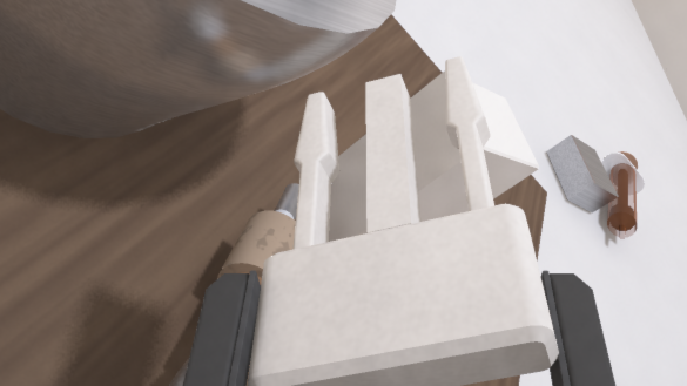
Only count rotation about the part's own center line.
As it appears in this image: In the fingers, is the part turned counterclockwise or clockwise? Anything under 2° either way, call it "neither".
Counterclockwise
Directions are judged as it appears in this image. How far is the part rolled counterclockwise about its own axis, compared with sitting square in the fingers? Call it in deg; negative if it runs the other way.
16
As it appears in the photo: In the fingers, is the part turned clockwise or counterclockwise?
Counterclockwise
